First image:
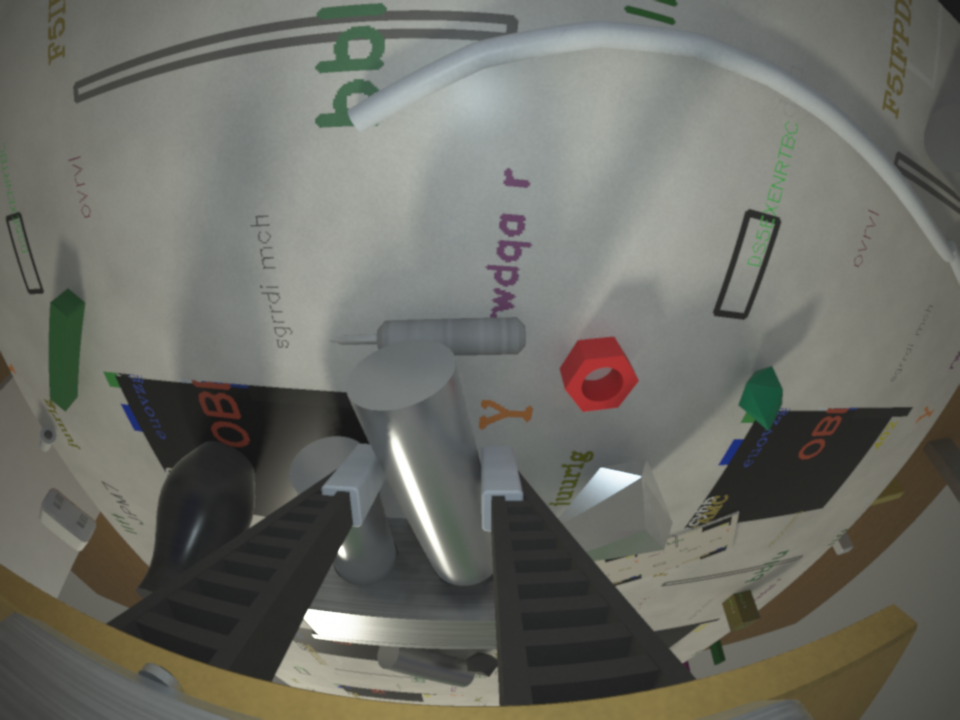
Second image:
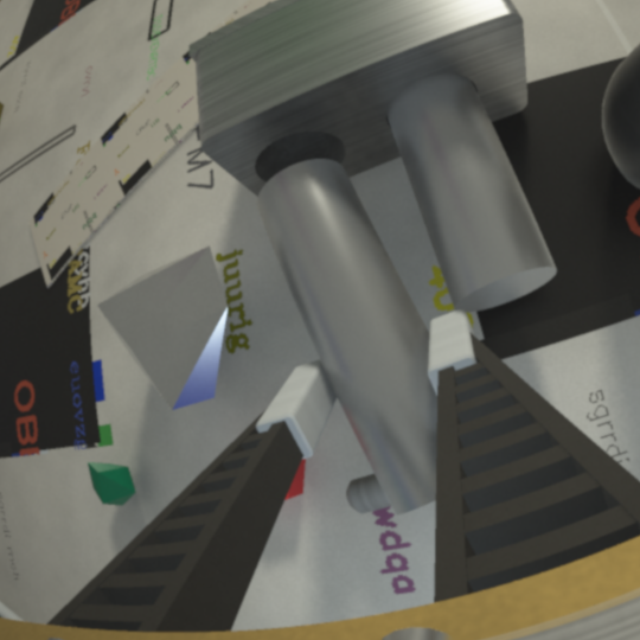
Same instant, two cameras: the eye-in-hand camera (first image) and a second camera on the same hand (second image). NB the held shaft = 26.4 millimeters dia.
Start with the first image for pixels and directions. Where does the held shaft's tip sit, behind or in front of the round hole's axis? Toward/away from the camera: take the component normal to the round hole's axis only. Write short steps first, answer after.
The first image: tip at x=466, y=554, round hole at x=466, y=559
The second image: tip at x=302, y=191, round hole at x=300, y=160
Let g be the gap along the axis, d the offset away from the first image's camera, and s the offset to the right in the first image
s ≈ 0.0 mm
In the first image it looks 2.1 mm out along the axis: 0.47 g + 0.88 d = 2.1
In the second image it looks 8.3 mm out along the axis: 0.83 g + 0.52 d + 0.19 s = 8.3
Solving: g = 12.8 mm, d = -4.4 mm
So: in front
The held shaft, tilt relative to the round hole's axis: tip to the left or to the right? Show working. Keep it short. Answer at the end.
Tip at x=466, y=554
50 mm back along its center line: x=434, y=470
If it were straight, that would be at x=463, y=469
The difference has a component of 28.9 px to the left
At about 3.55 px/mm, that's 28.9 / 3.55 = 8.1 mm
Its back end leans asin(8.1 / 50) = 9° that way, so its tip points to the right
So: right
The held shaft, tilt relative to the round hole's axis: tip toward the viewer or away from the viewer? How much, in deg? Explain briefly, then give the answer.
If it were straight, the held shaft would be seen about 29° from end-on
It's seen about 30° from end-on
Its back end leans 30 - 29 = 1° away from the viewer, so its tip points toward the viewer
So: 1 degree toward
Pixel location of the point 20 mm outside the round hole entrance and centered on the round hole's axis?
x=465, y=534
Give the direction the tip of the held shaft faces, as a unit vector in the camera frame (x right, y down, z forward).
[0.16, 0.80, 0.58]
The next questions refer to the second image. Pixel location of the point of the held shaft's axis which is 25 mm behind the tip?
x=336, y=267
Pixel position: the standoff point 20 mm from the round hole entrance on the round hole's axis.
x=314, y=219
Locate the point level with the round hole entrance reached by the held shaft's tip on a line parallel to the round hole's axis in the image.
x=293, y=154
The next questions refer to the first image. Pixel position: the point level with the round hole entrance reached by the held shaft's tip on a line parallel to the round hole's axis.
x=467, y=568
